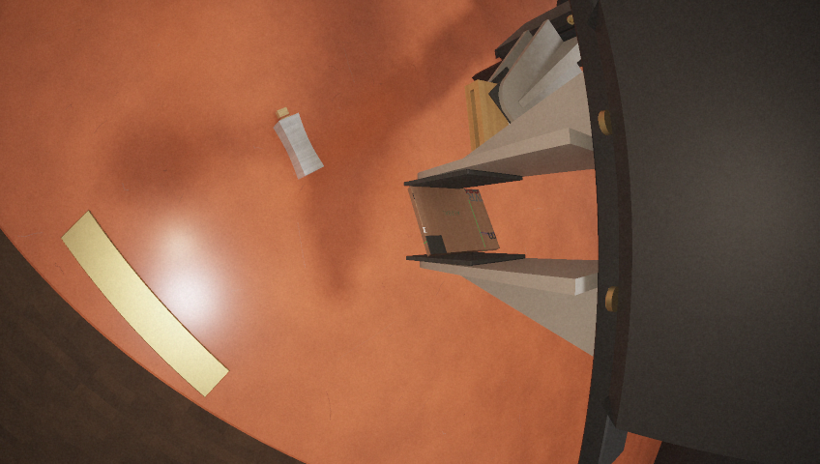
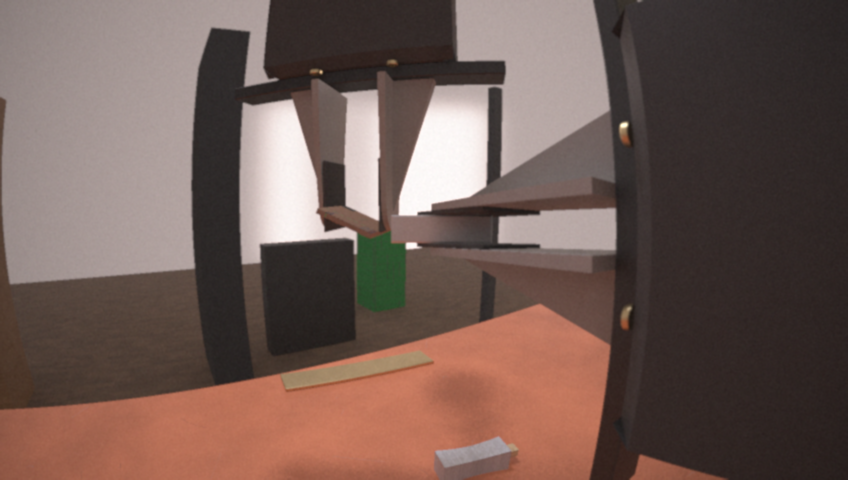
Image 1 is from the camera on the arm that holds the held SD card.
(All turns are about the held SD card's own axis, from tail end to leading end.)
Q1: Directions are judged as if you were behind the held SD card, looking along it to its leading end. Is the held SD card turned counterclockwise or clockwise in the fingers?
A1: counterclockwise

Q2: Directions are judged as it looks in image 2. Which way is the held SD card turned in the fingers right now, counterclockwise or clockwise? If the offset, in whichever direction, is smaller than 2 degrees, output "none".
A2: clockwise

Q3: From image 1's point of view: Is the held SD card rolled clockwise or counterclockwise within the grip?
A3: counterclockwise

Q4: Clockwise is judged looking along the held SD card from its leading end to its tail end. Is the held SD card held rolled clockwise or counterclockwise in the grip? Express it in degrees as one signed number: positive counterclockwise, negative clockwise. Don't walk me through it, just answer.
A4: -24.0
